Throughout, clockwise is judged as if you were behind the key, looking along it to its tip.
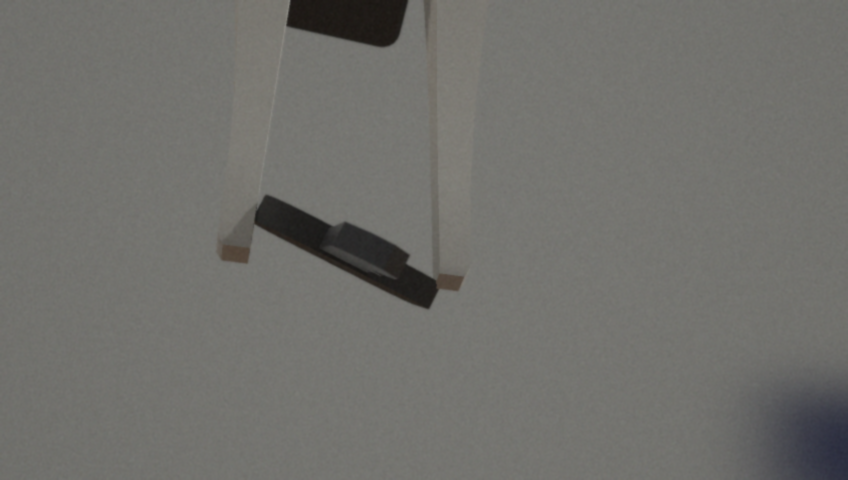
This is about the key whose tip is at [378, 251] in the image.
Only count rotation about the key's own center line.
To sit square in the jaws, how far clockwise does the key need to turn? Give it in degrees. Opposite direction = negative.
+19.4
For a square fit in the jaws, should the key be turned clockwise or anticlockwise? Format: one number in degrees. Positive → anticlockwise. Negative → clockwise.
-19.4
